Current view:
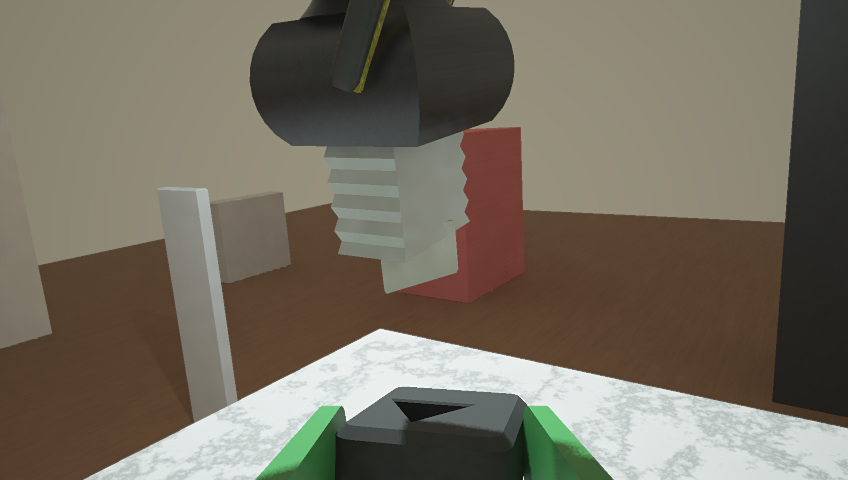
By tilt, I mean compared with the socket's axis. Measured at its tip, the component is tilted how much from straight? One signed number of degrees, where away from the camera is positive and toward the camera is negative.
+21°
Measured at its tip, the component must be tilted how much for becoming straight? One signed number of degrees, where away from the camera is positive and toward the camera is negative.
-21°
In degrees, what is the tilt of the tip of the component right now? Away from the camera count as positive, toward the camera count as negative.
+21°
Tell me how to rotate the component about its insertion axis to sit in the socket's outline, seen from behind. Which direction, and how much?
Counterclockwise, 16 degrees
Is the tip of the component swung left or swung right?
It's swung right.
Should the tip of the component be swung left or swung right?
It should be swung left.
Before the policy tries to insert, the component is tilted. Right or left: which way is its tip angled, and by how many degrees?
Right, 6 degrees
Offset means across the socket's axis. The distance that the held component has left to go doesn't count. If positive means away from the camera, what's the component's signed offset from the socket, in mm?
-2 mm
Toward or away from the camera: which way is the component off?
Toward the camera
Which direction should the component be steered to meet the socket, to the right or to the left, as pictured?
It should be steered to the right.
